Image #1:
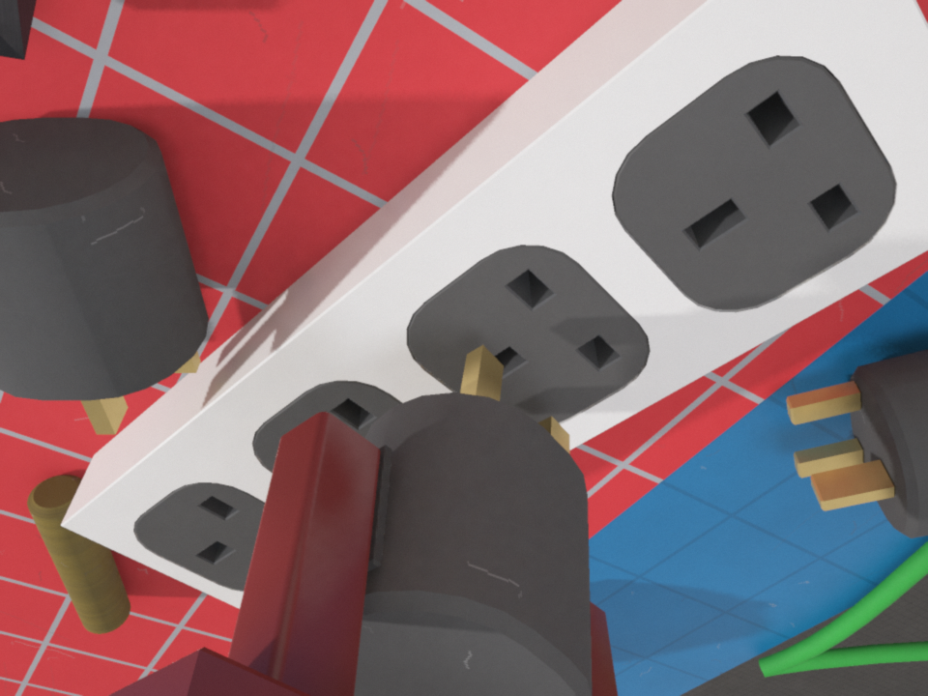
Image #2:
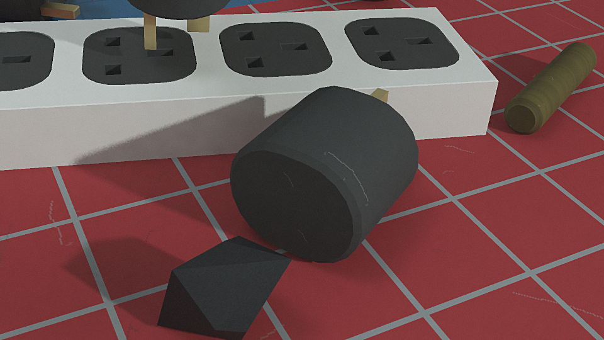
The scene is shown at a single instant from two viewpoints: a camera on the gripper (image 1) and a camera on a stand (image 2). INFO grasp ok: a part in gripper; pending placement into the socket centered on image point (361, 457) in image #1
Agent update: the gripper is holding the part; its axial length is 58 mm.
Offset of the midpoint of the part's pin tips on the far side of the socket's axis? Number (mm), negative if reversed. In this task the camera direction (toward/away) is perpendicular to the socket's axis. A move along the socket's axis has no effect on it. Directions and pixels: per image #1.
-25

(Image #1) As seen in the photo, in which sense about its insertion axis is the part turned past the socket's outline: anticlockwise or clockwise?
clockwise

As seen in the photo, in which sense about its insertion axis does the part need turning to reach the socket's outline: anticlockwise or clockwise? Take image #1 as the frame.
anticlockwise

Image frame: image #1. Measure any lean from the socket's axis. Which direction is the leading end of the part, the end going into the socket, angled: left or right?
right

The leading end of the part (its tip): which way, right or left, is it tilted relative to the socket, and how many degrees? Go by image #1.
Right, 7°

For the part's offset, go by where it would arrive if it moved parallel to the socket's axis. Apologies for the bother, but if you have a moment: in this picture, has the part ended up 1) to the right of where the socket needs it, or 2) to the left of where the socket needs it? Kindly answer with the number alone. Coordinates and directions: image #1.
1

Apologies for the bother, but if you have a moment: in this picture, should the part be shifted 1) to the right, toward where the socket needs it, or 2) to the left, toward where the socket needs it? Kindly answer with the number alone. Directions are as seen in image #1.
2

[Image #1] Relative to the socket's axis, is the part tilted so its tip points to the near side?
no

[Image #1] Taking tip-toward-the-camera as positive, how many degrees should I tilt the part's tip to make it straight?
3 degrees
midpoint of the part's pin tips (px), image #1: (483, 413)
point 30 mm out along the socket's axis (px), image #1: (346, 571)
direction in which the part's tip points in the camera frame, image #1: [0.11, -0.62, 0.78]
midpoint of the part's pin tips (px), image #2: (177, 29)
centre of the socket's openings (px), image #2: (274, 47)
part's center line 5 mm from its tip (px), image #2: (177, 17)
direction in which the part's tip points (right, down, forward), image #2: [-0.12, 0.73, 0.67]
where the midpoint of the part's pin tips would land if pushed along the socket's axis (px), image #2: (178, 49)
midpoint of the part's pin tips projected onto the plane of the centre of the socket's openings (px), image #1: (482, 386)

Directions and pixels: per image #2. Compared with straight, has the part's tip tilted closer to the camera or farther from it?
Farther from the camera.

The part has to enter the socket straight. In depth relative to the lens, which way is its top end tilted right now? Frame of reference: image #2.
Toward the lens
